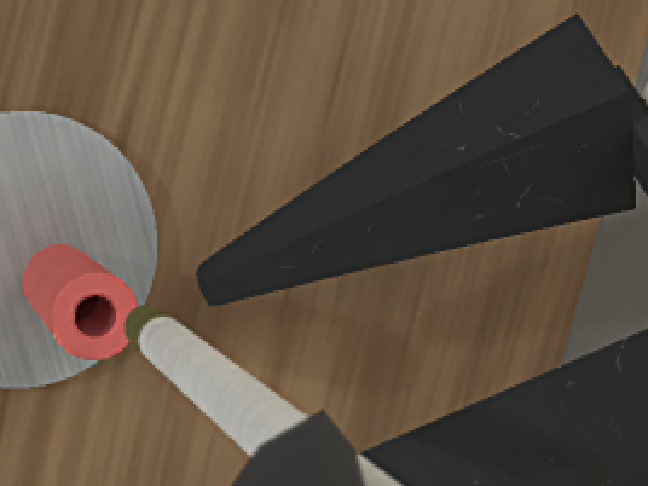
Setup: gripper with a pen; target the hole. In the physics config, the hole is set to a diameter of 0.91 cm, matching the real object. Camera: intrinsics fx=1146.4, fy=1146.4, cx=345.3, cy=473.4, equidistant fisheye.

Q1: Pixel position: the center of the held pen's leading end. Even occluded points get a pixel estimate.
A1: [144, 325]
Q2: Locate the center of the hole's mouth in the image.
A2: [96, 317]
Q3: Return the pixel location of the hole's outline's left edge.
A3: [75, 319]
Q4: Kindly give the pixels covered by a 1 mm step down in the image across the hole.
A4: 4.7
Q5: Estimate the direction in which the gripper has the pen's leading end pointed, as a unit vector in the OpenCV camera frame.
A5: [-0.38, -0.30, 0.88]
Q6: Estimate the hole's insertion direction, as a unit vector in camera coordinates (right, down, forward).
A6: [-0.38, -0.30, 0.88]
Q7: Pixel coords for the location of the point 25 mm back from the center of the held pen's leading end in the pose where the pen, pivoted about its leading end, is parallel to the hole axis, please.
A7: [176, 352]
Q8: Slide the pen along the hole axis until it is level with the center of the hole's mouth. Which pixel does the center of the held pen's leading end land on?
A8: [118, 303]
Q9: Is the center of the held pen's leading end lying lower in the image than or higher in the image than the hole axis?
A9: higher
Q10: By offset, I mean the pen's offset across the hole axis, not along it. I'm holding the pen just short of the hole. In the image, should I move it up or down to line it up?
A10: down
